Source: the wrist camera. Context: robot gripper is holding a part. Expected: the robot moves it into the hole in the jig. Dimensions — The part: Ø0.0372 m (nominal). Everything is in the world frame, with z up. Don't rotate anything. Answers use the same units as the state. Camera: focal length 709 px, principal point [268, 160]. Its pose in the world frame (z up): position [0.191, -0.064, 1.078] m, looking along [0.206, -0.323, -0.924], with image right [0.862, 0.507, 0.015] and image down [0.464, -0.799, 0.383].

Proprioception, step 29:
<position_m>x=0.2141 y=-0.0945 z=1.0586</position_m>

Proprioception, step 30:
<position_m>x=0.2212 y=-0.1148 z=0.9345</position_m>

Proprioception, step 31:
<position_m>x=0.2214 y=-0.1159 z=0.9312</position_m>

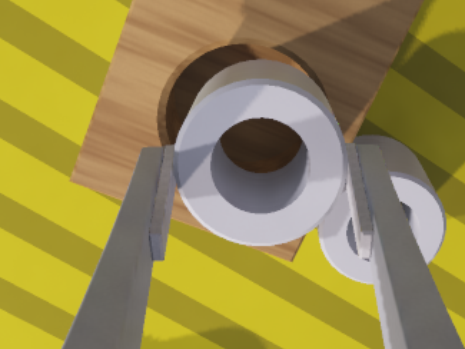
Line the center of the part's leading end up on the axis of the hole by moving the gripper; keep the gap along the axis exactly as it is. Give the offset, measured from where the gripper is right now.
x=-0.0043 y=-0.0012 z=0.0000
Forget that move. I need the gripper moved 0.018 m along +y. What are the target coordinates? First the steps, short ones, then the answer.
Now at x=0.2214 y=-0.1159 z=0.9312
Move by x=0.0000 y=0.0180 z=0.0000
x: 0.2214 + 0.0000 = 0.2214
y: -0.1159 + 0.0180 = -0.0979
z: 0.9312 + 0.0000 = 0.9312
So: x=0.2214 y=-0.0979 z=0.9312
